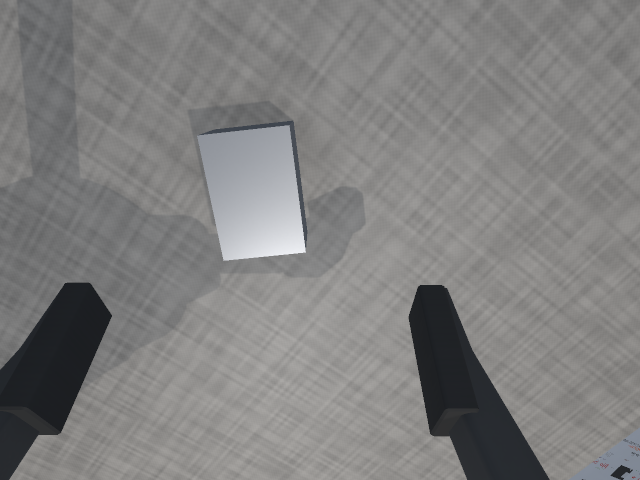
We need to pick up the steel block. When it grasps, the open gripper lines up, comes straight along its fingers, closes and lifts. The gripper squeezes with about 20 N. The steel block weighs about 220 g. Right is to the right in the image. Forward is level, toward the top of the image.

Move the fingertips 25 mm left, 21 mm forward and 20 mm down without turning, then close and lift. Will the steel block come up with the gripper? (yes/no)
no

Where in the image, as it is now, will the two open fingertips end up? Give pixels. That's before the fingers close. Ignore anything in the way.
(43, 211) and (325, 214)
